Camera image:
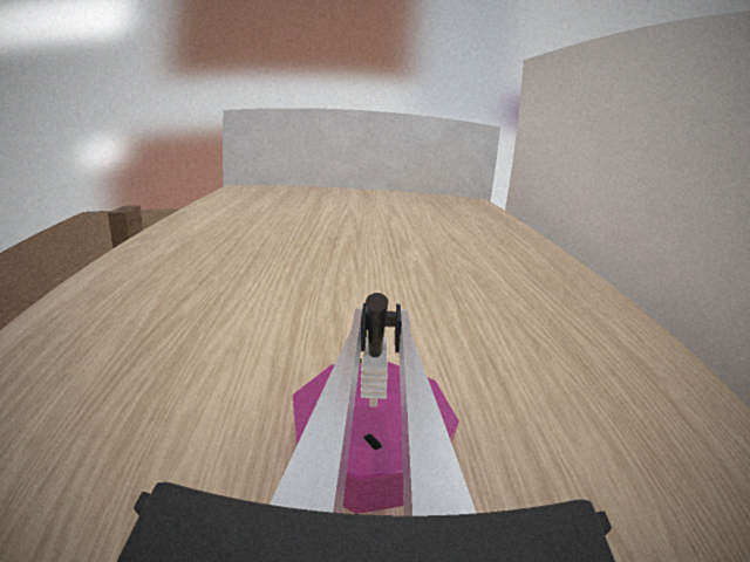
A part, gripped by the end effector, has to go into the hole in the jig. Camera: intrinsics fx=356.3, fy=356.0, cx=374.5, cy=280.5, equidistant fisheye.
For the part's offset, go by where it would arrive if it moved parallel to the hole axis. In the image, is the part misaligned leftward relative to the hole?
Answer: Yes

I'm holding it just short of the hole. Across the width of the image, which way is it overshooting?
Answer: To the left.

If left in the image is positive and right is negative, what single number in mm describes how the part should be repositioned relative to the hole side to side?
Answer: -1.7 mm

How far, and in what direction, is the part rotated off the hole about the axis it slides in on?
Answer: 38 degrees clockwise

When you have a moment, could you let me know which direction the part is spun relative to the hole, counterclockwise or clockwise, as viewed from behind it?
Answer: Clockwise

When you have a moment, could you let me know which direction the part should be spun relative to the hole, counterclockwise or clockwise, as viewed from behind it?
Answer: Counterclockwise

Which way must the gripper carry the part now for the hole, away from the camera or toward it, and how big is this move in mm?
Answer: Toward the camera, 1.9 mm.

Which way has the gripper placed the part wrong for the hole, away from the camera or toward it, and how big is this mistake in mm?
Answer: Away from the camera, 1.9 mm.

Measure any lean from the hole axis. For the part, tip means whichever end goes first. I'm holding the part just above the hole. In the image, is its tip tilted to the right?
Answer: Yes

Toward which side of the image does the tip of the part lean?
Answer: Right

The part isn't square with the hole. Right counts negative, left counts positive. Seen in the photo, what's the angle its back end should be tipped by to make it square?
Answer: -3°
